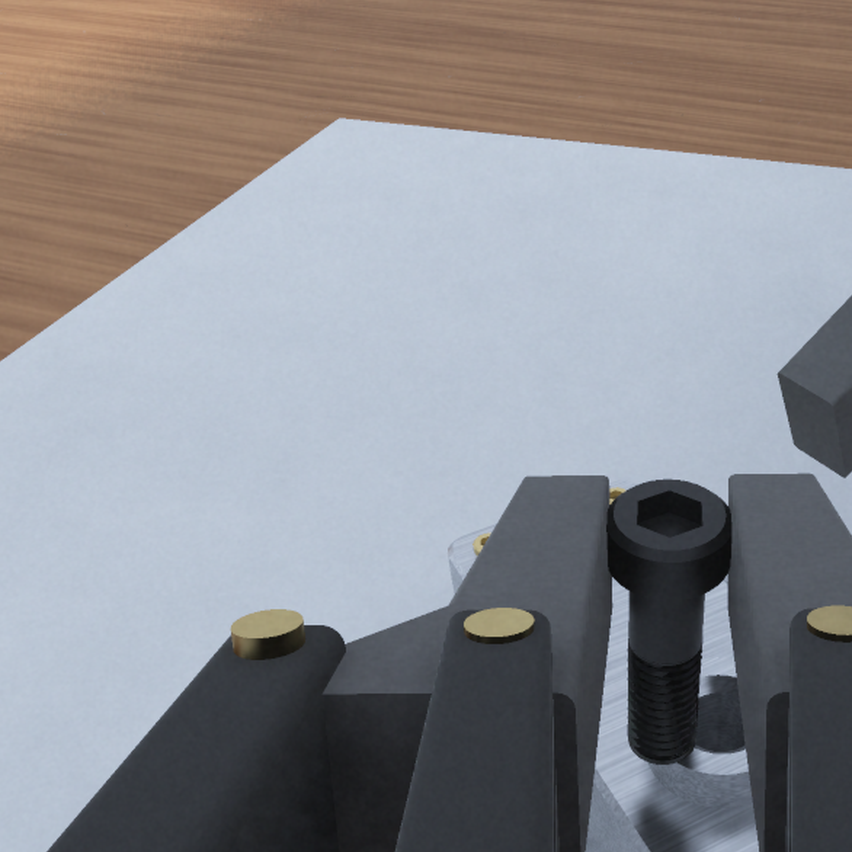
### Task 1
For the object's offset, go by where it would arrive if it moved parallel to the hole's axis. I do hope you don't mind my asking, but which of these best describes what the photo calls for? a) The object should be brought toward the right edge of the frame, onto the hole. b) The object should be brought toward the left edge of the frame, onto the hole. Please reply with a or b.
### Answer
a
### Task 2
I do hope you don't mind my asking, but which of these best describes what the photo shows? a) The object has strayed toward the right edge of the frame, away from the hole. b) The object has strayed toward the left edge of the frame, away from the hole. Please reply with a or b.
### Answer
b
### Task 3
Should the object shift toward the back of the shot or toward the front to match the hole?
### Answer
Toward the back
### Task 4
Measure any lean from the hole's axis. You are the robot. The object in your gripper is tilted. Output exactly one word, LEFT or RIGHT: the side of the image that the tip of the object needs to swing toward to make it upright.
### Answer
RIGHT
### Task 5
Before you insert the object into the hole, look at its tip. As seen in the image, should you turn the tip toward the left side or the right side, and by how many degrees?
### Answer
The right side, 2 degrees
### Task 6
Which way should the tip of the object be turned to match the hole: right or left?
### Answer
Right
